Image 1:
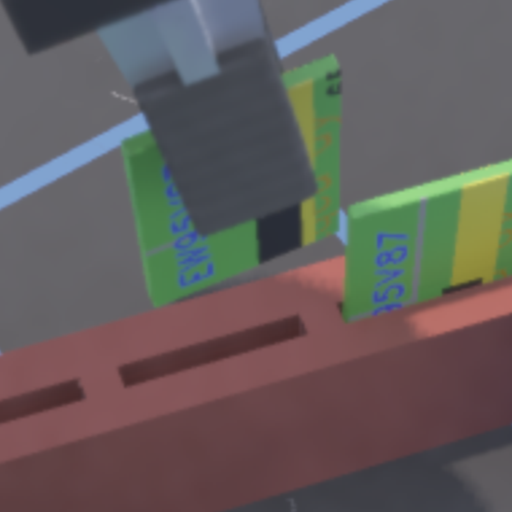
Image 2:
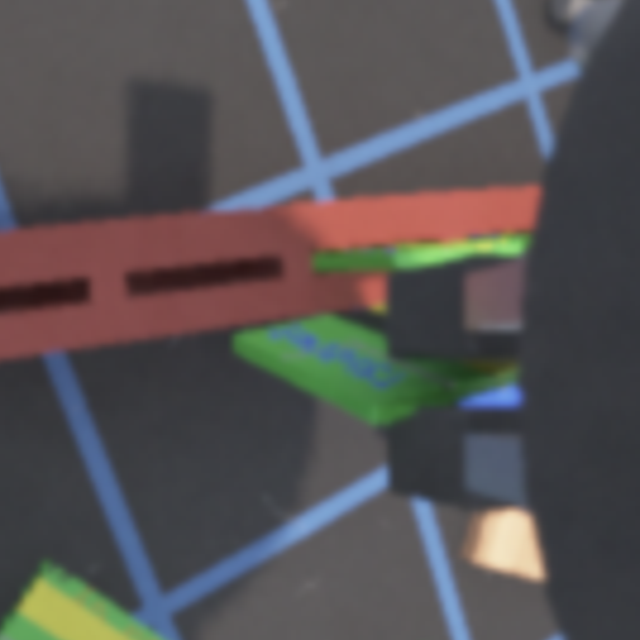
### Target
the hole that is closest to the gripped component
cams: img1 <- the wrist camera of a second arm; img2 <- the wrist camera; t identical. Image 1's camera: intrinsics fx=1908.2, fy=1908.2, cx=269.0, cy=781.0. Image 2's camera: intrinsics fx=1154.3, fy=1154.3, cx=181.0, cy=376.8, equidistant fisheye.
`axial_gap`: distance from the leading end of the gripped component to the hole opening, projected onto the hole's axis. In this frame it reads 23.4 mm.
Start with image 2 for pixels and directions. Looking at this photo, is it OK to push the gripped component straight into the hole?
Not yet. Tilt the gripped component's back end 10 degrees up in the image and 3 degrees away from the camera, pivoting on its leading end. Twist it 4 degrees clockwise, as seen from its back end. Move the gripped component 6.1 mm up in the image and 3.4 mm toward the camera. Then push it straight in.
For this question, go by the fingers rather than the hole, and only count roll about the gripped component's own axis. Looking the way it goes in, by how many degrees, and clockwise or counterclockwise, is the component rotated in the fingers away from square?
It's rotated 12° counterclockwise away from square.
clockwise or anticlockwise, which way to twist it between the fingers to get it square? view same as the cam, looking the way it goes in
clockwise
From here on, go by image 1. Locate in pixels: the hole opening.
(212, 350)
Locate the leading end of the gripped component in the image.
(244, 263)
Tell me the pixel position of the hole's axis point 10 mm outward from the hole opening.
(210, 301)
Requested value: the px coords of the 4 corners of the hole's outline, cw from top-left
(116, 366), (299, 313), (308, 334), (124, 387)
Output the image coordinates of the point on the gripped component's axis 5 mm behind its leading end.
(242, 241)
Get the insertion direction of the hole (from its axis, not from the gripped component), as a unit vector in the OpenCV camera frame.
[0.01, 0.42, 0.91]
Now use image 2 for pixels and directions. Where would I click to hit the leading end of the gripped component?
(319, 324)
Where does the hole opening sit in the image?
(207, 275)
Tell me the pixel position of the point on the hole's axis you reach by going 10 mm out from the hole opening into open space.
(243, 275)
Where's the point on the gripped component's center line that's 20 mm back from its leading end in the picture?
(408, 362)
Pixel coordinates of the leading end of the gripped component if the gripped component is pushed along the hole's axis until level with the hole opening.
(227, 319)
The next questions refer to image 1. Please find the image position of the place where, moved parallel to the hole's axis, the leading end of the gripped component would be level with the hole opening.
(247, 383)
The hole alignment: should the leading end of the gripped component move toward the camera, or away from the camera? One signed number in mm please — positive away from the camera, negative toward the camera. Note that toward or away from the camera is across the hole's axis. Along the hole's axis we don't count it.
5.5
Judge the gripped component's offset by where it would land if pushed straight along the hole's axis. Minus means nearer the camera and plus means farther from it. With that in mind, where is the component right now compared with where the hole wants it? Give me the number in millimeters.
-5.5 mm
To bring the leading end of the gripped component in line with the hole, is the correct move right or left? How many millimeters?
4.4 mm left
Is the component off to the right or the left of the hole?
It's off to the right.
